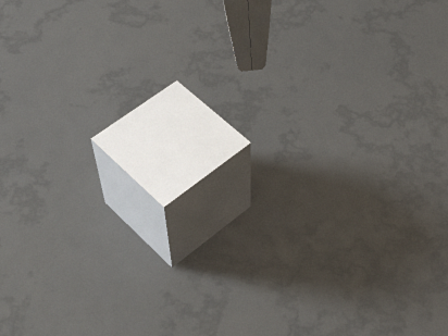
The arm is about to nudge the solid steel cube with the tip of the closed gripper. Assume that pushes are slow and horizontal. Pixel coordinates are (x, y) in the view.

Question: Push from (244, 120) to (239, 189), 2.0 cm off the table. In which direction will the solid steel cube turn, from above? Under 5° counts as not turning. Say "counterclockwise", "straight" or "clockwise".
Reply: clockwise
